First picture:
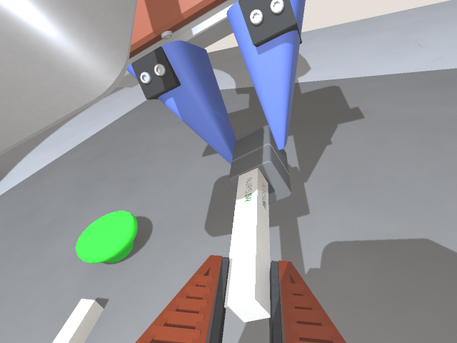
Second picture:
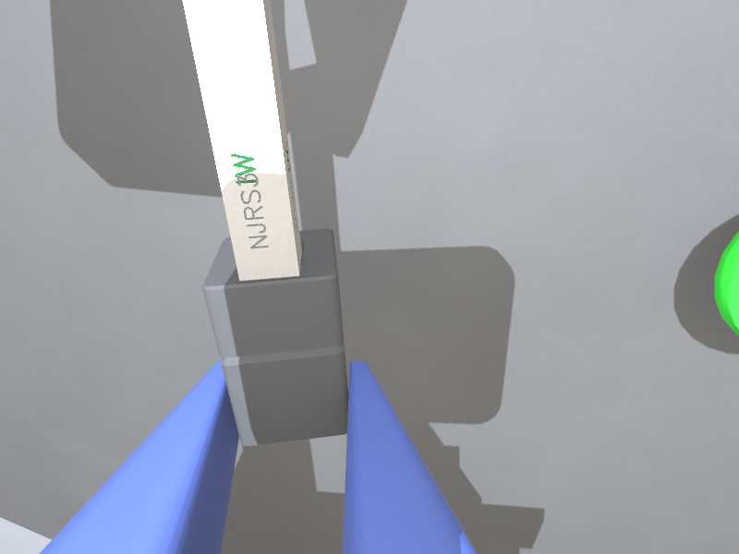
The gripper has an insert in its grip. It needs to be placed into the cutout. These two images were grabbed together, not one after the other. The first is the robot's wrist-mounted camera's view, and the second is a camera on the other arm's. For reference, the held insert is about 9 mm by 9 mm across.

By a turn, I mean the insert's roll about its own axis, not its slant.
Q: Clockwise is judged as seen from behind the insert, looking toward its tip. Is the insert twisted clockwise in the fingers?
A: no
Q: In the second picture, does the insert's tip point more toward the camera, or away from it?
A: away
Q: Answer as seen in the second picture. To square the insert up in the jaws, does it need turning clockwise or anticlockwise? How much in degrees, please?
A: 31 degrees clockwise
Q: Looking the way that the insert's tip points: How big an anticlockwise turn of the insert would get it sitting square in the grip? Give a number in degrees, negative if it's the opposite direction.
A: -31
